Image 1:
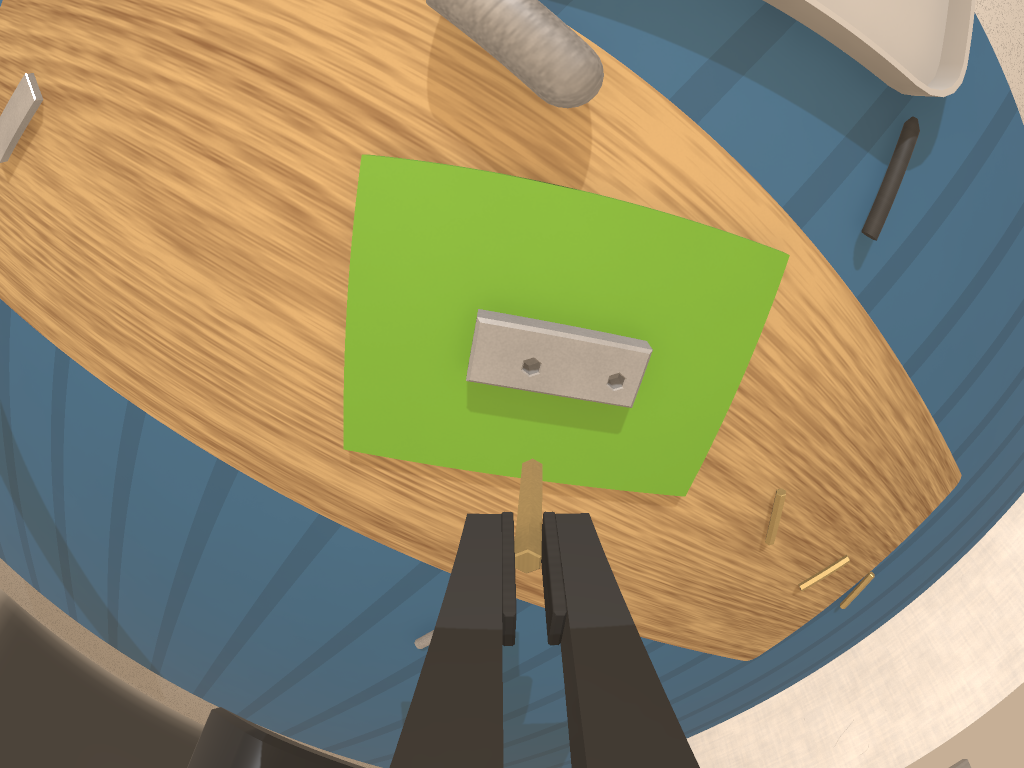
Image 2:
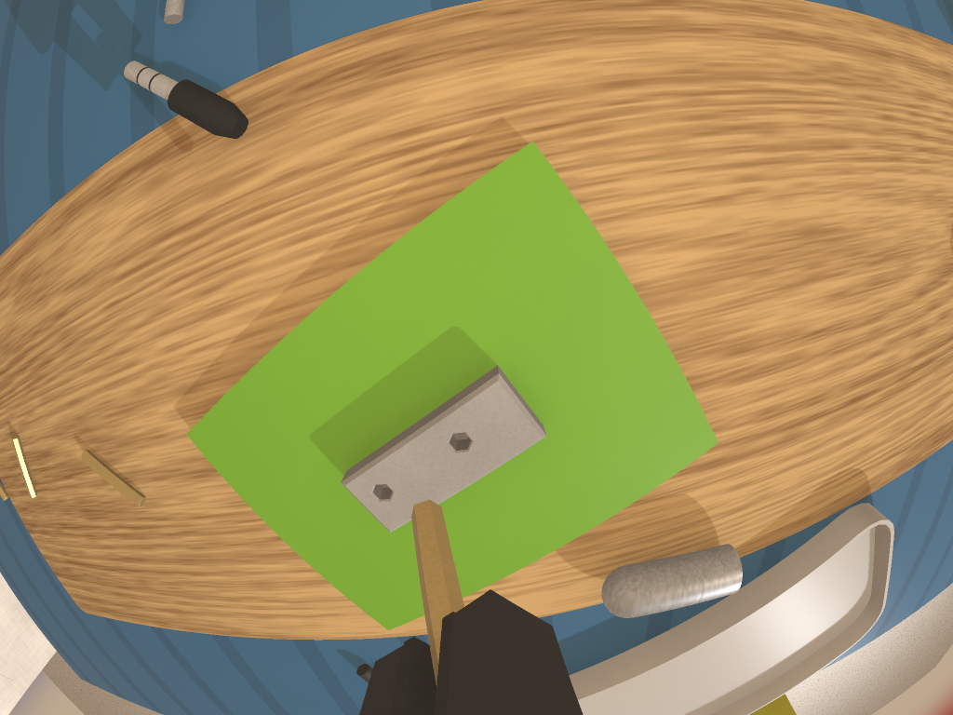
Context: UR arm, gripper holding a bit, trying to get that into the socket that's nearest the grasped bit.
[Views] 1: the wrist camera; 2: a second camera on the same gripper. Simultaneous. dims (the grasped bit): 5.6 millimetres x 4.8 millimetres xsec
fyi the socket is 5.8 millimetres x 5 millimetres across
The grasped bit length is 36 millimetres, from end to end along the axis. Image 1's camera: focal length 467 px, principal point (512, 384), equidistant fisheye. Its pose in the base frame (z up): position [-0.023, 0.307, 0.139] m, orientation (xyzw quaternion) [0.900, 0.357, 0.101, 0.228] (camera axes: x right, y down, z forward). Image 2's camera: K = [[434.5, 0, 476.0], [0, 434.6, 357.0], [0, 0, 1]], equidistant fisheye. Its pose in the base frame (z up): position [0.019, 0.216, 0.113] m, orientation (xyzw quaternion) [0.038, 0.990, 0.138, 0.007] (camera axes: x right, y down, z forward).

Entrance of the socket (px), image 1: (531, 367)
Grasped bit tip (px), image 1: (532, 468)
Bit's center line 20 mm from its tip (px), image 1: (529, 514)
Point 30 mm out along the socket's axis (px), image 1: (538, 422)
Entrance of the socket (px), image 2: (460, 442)
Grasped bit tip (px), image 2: (426, 510)
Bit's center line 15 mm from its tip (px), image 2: (437, 574)
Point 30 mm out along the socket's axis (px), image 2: (454, 511)
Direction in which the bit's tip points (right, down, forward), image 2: [-0.20, -0.34, 0.92]
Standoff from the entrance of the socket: 39 mm
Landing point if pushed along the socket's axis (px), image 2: (442, 420)
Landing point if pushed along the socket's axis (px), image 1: (525, 388)

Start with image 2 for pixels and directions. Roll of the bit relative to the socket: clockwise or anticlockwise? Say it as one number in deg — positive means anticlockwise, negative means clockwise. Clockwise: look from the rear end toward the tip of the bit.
10

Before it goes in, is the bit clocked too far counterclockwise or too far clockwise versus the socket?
counterclockwise

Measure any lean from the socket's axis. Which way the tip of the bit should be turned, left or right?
It should be turned to the right.

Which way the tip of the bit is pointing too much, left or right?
It points too much to the left.

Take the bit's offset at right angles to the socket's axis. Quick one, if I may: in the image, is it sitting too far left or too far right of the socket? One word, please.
left

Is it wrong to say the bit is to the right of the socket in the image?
Yes

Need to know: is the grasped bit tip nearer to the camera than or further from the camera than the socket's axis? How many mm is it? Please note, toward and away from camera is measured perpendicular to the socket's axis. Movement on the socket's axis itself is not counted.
6 mm nearer

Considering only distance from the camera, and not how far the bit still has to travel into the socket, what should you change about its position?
Move it farther from the camera

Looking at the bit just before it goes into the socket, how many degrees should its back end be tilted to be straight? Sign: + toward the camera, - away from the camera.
+3°

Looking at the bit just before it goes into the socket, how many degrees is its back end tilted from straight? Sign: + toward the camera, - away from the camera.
-3°

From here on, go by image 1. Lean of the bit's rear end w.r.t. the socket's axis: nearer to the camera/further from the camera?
Nearer

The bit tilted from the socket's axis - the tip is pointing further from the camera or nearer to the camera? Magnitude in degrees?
12 degrees further
